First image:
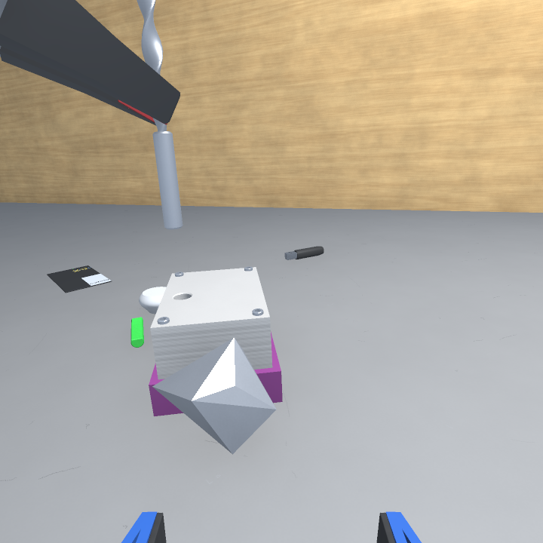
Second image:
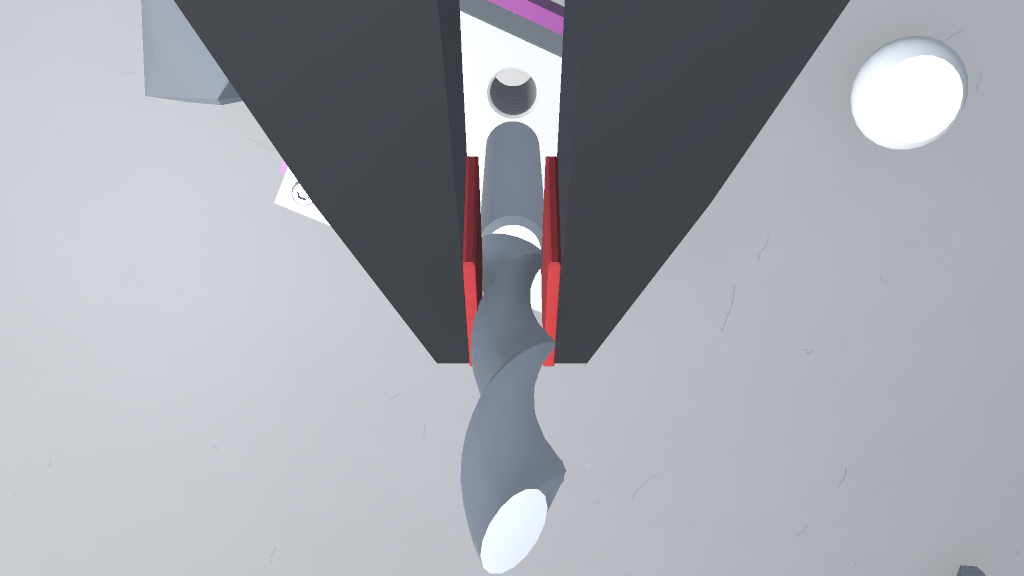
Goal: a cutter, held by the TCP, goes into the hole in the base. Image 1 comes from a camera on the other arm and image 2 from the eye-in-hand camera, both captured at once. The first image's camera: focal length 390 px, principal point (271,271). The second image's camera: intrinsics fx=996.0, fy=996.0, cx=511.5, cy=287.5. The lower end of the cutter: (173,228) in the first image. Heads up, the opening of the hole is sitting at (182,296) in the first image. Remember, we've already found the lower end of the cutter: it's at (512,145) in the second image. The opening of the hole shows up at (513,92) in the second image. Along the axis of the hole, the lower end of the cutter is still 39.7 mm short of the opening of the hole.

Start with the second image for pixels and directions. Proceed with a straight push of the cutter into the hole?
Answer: Yes. It's lined up and straight, so guide it straight in.
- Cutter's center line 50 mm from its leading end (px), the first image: (162,130)
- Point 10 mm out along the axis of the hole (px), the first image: (180,279)
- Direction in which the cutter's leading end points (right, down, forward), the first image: [0.04, 0.95, 0.31]
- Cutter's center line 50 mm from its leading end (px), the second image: (512,253)
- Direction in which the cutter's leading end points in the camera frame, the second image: [0.00, -0.43, 0.90]
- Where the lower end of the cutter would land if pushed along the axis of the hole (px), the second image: (512,92)
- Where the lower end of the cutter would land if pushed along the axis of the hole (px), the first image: (182,296)
